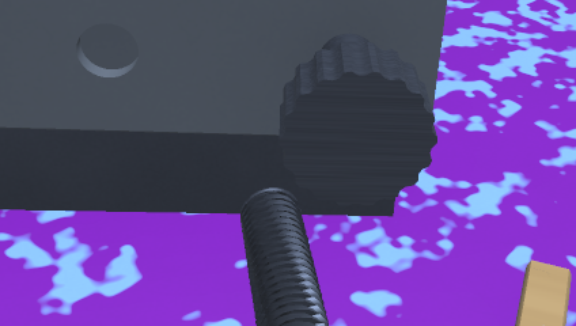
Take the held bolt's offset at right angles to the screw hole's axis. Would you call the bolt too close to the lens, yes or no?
No

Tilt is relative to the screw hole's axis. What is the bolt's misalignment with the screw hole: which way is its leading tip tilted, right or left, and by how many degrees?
Left, 8 degrees

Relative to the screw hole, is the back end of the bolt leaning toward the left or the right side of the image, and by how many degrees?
Toward the right side, 8 degrees

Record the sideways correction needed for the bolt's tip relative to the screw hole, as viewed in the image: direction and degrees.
Right, 8°

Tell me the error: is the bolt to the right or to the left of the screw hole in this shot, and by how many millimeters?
To the right, 25.1 millimeters
